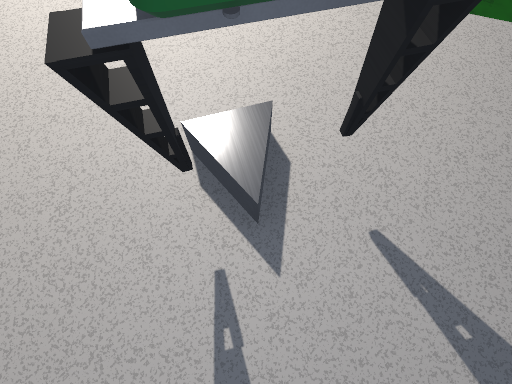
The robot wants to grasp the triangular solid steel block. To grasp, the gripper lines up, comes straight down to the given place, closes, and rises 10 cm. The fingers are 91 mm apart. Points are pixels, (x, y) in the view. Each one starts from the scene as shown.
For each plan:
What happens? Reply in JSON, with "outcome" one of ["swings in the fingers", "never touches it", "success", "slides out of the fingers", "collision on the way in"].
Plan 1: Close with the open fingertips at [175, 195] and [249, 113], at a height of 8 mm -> {"outcome": "slides out of the fingers"}
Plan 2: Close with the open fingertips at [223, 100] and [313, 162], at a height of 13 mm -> {"outcome": "slides out of the fingers"}
